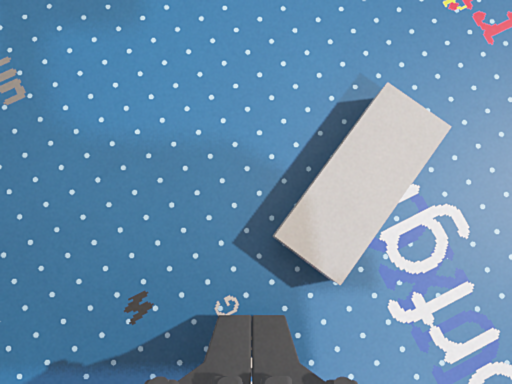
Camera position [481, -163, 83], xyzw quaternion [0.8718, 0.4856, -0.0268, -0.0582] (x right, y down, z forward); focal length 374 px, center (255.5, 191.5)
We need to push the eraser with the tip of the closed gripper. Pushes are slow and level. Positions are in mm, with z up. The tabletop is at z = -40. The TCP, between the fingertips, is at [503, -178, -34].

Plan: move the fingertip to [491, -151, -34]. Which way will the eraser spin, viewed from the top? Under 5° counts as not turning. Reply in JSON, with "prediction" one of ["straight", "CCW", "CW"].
{"prediction": "straight"}
